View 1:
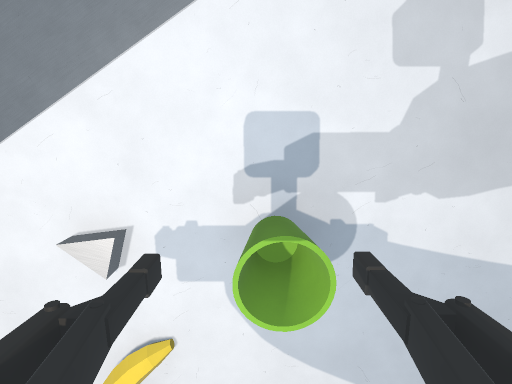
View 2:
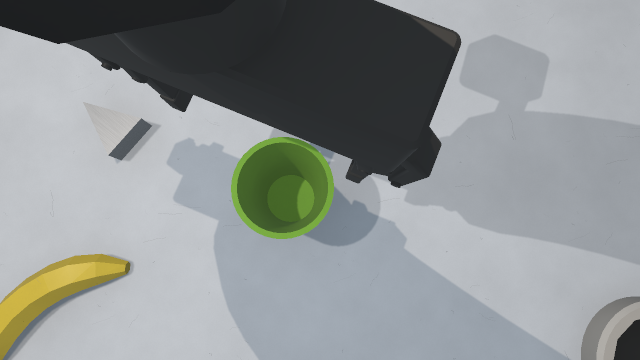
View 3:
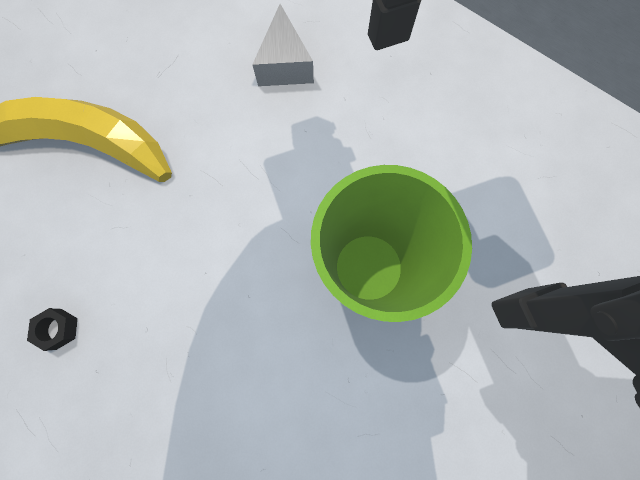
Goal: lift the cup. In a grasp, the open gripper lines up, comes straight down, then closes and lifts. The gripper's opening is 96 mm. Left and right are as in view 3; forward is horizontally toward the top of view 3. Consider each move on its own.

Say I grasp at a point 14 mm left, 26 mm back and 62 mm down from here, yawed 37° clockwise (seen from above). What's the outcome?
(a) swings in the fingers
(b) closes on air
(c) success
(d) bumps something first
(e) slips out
c

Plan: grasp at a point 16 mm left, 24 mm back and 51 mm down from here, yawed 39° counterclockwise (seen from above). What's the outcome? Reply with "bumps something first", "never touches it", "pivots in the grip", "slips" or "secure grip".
secure grip

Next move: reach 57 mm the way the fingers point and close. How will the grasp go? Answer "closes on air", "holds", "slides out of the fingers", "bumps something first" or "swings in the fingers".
slides out of the fingers

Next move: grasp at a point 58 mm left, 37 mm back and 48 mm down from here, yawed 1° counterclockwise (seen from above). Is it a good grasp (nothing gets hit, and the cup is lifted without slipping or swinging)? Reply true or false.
false

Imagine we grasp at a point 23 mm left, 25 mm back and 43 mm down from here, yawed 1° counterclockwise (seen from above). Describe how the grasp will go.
It's held firmly, and lifts cleanly.

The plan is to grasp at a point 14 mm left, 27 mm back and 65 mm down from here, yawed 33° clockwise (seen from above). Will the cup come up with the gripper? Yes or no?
Yes

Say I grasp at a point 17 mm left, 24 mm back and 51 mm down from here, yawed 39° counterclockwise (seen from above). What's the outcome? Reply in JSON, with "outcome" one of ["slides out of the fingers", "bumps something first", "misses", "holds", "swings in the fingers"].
{"outcome": "holds"}

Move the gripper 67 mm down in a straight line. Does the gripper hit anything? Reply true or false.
false

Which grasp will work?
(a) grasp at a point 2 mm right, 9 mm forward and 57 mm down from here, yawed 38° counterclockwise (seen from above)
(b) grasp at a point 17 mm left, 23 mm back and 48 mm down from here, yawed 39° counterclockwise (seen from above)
(b)
